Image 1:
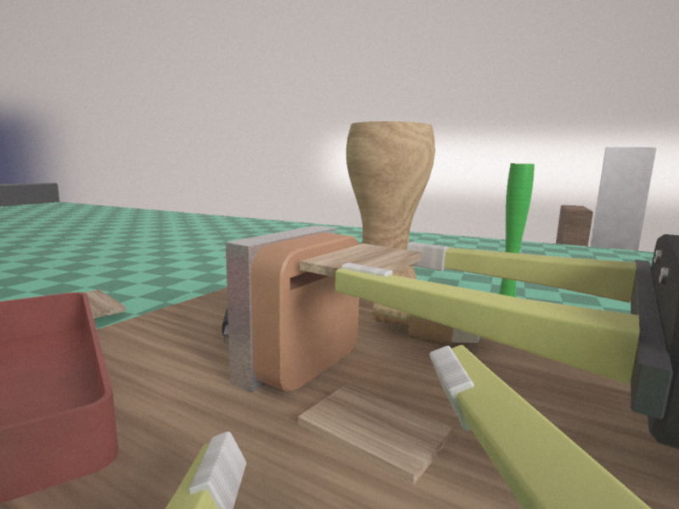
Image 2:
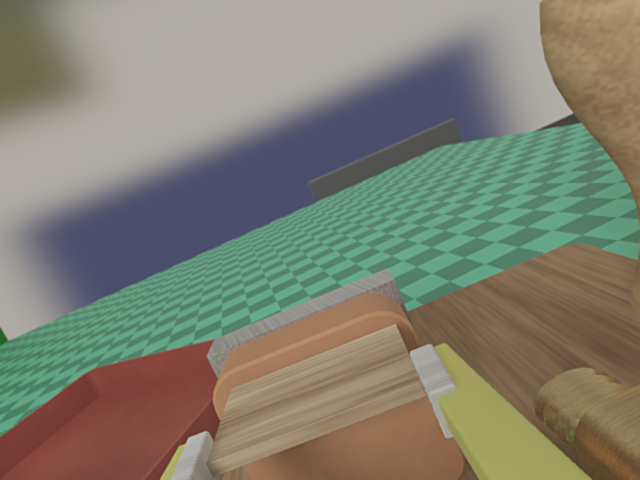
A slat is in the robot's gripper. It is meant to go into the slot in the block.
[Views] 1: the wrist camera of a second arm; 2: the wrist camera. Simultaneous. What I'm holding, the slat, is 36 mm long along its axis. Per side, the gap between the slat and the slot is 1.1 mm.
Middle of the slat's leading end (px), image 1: (334, 255)
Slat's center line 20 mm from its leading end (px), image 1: (368, 261)
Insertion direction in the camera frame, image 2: [-0.03, -0.20, 0.98]
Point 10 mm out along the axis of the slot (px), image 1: (342, 274)
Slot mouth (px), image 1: (326, 271)
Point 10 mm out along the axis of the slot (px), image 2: (318, 398)
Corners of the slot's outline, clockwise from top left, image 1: (289, 277), (355, 255), (355, 266), (289, 290)
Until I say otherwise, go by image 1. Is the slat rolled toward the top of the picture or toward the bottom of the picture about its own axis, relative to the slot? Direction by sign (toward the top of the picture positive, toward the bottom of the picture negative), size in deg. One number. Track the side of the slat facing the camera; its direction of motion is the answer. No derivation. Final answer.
0.0
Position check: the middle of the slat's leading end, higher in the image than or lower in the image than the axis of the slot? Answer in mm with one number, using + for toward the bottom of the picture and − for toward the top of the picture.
-9
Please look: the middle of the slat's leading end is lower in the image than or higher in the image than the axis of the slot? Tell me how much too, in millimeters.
9 mm higher
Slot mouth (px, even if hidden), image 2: (317, 382)
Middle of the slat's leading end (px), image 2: (314, 362)
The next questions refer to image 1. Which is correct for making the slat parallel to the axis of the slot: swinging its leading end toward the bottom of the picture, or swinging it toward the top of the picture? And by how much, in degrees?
0.4° down
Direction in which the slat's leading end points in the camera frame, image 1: [-0.83, -0.14, 0.54]
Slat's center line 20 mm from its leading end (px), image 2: (315, 395)
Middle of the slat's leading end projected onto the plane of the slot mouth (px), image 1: (329, 254)
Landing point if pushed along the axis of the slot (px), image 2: (314, 357)
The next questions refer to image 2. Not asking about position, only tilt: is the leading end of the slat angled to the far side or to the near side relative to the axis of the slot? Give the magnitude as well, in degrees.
0.4° to the near side
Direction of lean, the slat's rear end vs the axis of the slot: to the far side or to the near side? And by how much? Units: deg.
0.4° to the far side
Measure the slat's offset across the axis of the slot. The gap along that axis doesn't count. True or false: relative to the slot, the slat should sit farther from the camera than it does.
True
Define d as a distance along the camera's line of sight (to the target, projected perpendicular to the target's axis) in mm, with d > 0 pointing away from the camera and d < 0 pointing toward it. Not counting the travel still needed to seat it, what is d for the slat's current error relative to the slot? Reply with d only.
-9
